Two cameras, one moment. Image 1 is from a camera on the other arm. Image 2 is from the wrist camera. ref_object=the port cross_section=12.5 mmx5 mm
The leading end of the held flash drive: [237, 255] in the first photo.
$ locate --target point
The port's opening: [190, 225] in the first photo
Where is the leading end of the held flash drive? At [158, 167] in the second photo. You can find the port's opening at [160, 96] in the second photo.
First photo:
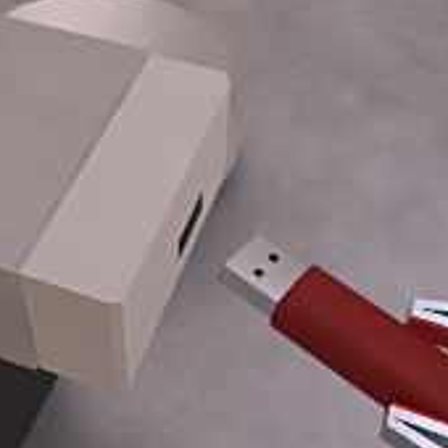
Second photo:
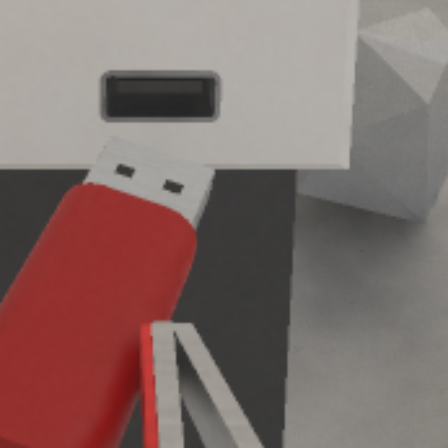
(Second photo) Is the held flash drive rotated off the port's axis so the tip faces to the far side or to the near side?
Near side
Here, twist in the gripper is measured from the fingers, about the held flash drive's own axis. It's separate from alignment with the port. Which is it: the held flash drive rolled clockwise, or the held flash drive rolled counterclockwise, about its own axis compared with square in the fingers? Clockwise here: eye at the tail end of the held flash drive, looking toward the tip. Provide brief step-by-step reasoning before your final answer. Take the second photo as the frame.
Across its tip, its midline runs from [107, 150] to [211, 185]
Square in the fingers, that would run from [106, 158] to [212, 177]
So it's rolled about 10° clockwise
Final answer: Clockwise
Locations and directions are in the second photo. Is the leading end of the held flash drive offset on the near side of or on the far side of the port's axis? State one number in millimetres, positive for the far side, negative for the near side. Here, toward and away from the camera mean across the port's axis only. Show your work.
The second photo: tip at [158, 167], port at [160, 96]
The first photo: tip at [237, 255], port at [190, 225]
Let g be the gap along the axis, d the offset away from the second photo's camera, and s the offset to the right in the second photo
s ≈ -1.0 mm
In the second photo it looks 7.5 mm out along the axis: 0.4 g + 0.92 d + 0.01 s = 7.5
In the first photo it looks 10.0 mm out along the axis: 0.98 g + 0.18 d + 0.1 s = 10.0
Solving: g = 9.6 mm, d = 4.0 mm
Final answer: 4.0
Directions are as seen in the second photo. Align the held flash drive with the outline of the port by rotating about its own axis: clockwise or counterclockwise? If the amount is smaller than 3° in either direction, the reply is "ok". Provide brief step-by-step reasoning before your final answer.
Across its tip, its midline runs from [107, 150] to [211, 185]
Matched to the port, that would run from [106, 159] to [212, 176]
So it's rolled about 11° clockwise
Final answer: Counterclockwise
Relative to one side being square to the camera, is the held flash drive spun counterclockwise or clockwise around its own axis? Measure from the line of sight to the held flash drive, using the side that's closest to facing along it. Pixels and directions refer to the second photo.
Counterclockwise
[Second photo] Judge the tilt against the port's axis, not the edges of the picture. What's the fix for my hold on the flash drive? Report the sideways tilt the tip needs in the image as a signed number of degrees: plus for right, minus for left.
-18°
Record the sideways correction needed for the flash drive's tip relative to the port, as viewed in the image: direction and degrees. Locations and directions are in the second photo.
Left, 18°
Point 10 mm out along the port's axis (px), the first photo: [242, 240]
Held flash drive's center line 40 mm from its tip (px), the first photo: [429, 390]
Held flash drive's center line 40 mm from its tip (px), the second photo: [34, 421]
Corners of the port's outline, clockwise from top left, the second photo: [105, 75], [215, 76], [214, 117], [105, 117]
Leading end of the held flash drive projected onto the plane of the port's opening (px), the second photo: [155, 130]
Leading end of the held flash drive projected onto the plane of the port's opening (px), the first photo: [189, 241]
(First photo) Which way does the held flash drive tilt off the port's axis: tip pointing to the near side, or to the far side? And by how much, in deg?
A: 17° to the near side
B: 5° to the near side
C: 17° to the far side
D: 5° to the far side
D
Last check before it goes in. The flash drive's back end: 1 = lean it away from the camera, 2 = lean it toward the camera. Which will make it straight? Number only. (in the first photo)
1
